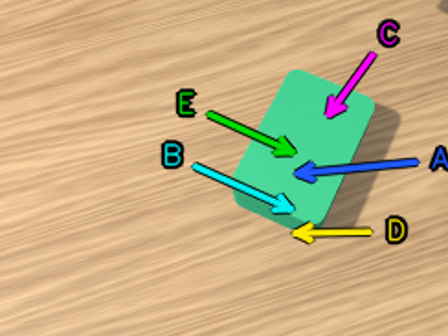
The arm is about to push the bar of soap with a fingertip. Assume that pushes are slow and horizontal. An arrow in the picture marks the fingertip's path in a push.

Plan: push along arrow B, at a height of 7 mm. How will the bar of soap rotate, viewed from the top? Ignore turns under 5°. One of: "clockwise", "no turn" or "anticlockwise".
anticlockwise
